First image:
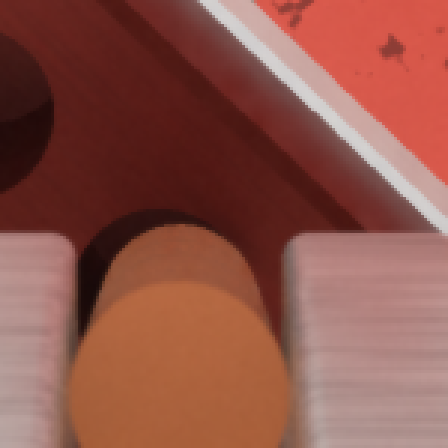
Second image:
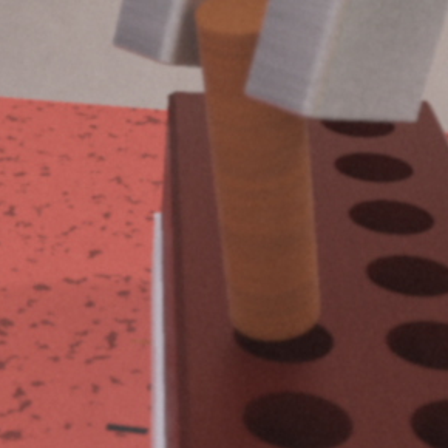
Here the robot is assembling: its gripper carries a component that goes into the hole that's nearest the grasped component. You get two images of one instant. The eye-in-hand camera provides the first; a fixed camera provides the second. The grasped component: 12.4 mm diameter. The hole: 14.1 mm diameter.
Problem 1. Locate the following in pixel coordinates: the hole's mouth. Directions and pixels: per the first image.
(159, 296)
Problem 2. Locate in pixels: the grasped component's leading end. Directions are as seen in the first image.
(179, 307)
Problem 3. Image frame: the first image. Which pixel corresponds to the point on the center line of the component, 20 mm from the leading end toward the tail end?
(179, 338)
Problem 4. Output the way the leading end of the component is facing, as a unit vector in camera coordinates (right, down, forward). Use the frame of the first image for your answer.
[0.00, 0.19, 0.98]
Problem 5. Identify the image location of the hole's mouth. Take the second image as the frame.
(283, 337)
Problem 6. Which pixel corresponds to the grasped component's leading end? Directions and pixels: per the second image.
(274, 311)
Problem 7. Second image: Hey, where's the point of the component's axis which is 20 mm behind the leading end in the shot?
(263, 192)
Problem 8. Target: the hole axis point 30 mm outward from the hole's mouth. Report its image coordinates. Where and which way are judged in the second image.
(304, 137)
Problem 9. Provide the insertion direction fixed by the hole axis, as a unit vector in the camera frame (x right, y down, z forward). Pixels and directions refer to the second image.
[-0.01, 0.89, 0.45]
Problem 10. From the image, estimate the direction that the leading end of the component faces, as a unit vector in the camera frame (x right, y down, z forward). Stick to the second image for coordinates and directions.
[0.17, 0.80, 0.57]
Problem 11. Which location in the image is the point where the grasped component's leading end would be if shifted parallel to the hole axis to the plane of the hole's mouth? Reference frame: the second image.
(272, 334)
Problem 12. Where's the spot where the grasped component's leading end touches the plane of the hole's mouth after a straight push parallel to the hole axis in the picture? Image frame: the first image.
(179, 291)
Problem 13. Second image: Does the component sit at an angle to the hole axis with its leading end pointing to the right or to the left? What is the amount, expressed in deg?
right, 9°
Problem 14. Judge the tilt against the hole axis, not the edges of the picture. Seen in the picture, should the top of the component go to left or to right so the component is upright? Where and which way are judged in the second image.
right
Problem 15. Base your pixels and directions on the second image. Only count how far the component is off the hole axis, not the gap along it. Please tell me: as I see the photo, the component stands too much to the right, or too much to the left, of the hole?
Too much to the left
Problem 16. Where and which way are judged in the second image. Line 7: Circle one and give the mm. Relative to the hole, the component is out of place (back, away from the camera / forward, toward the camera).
Back, away from the camera, 0.7 mm
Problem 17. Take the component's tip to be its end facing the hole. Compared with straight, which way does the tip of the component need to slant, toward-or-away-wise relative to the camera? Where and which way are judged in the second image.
Toward the camera
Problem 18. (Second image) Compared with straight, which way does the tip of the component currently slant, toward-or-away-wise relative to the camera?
Away from the camera
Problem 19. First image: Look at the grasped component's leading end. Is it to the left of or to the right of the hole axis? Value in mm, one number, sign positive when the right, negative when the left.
1.6
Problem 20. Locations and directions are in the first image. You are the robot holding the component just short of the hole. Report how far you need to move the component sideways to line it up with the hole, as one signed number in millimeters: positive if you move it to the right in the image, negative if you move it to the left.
-1.6 mm
